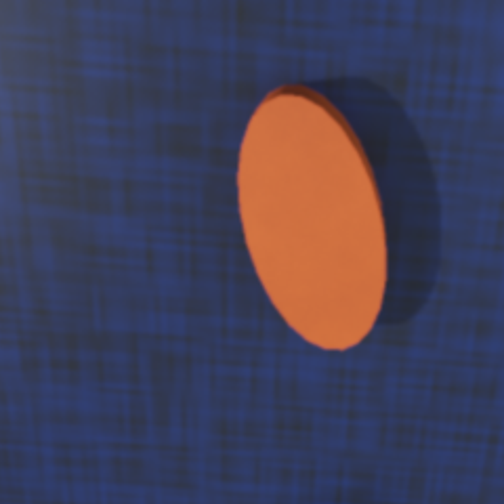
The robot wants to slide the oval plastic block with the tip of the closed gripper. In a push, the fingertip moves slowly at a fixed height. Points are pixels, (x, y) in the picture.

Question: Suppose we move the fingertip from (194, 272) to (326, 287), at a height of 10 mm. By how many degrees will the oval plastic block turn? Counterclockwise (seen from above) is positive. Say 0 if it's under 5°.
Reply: 33
